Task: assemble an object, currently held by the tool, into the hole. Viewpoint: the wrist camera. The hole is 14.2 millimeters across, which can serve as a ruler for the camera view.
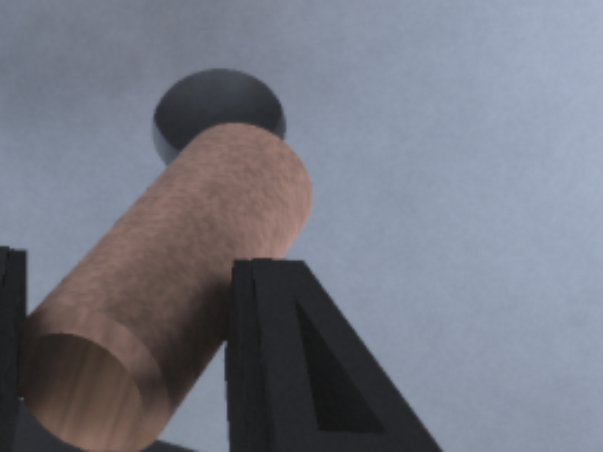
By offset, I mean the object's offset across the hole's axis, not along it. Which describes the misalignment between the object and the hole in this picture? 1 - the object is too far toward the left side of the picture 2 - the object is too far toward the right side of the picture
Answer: 2
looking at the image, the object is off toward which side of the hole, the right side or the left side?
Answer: the right side
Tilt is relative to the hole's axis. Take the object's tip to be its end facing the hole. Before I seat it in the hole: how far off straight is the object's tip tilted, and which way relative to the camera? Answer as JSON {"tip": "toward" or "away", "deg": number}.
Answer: {"tip": "away", "deg": 5}
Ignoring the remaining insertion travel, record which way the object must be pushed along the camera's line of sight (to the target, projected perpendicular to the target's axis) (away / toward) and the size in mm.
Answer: Away, 1.2 mm
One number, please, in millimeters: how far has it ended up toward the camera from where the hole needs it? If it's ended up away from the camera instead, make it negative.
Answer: +1.2 mm
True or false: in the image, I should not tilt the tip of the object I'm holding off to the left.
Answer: False
